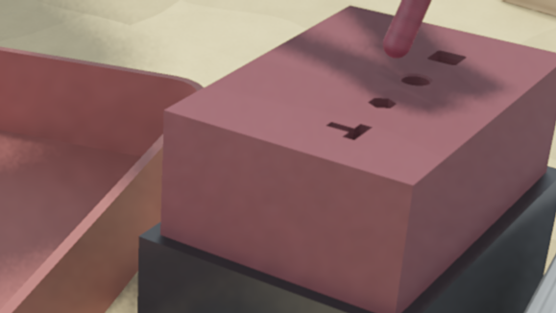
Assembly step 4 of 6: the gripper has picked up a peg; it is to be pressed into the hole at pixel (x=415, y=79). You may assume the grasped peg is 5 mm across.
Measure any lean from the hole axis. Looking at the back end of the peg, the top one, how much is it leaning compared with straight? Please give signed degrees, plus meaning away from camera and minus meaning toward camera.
+16°
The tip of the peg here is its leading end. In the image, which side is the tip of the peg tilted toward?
Left
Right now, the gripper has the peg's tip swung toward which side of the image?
Left
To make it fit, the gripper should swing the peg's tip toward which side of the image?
Right
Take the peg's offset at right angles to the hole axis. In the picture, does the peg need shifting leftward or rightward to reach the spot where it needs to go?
It needs shifting rightward.
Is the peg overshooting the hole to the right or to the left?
left
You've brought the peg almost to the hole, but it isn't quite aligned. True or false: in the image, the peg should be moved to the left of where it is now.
False
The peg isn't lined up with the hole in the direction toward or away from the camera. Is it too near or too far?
Too near
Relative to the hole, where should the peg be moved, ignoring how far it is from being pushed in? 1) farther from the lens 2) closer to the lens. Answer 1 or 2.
1
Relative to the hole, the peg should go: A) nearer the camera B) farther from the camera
B
